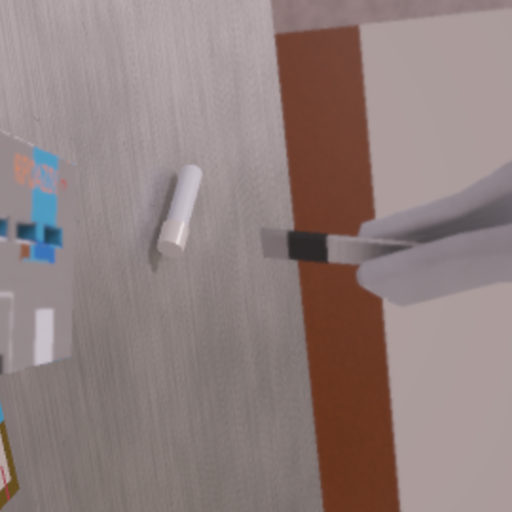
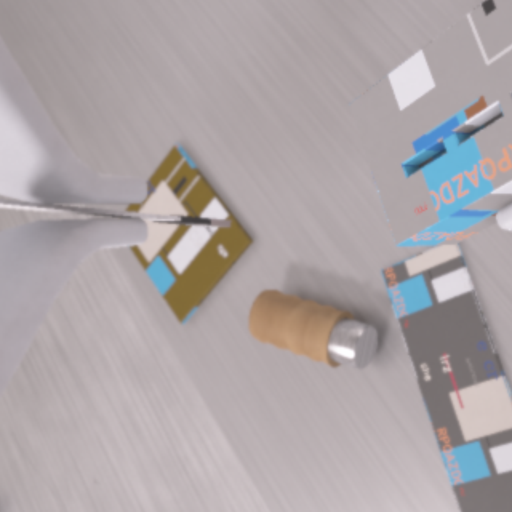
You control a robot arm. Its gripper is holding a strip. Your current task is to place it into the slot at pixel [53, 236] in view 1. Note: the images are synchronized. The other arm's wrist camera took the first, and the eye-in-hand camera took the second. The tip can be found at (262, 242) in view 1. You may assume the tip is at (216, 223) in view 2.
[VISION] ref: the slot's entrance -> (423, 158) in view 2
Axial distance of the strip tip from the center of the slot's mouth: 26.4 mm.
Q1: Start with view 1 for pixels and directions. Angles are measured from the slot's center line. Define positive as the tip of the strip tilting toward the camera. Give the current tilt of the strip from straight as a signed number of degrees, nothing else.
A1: -2
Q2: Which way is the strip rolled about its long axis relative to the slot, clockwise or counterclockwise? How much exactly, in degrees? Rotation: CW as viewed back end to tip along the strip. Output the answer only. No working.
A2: clockwise, 24 degrees
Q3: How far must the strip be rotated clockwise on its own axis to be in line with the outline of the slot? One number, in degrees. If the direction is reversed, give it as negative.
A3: -24
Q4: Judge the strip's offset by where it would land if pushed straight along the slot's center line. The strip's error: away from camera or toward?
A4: Away from the camera.
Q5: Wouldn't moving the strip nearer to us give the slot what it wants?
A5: Yes
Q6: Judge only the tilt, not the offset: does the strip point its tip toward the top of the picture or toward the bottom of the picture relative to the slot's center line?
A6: up
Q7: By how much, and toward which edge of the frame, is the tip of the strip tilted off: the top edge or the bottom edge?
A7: 4° toward the top edge
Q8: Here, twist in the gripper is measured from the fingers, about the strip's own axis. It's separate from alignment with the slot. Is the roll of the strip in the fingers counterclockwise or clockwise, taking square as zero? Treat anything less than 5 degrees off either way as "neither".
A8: neither
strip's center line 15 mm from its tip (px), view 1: (361, 251)
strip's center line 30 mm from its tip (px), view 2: (54, 208)
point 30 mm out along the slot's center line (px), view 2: (289, 149)
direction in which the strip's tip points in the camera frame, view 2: [0.77, 0.08, 0.63]
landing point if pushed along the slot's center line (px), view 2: (328, 222)
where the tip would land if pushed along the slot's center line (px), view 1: (95, 239)
